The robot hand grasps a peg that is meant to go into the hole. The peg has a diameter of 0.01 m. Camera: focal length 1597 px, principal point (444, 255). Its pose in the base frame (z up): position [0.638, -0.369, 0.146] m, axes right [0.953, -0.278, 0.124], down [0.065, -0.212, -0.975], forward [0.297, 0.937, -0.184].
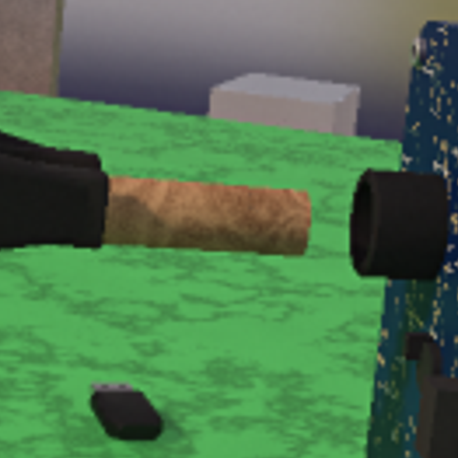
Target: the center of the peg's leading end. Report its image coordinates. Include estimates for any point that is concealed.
(303, 223)

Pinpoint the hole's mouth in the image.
(362, 222)

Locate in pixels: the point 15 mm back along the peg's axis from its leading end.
(203, 216)

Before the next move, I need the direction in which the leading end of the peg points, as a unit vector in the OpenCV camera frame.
[0.95, 0.06, 0.30]

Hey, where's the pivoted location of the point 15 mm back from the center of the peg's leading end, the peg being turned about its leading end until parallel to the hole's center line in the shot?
(203, 216)

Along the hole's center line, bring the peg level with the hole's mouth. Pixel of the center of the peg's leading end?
(363, 228)

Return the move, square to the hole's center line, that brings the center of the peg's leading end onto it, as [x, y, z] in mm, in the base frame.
[0.0, 1.2, 0.6]

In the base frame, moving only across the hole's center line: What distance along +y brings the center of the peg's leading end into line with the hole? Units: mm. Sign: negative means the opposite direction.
1.2

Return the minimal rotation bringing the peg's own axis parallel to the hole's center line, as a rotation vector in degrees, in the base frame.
[0, 0, 0]

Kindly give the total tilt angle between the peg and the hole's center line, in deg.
0
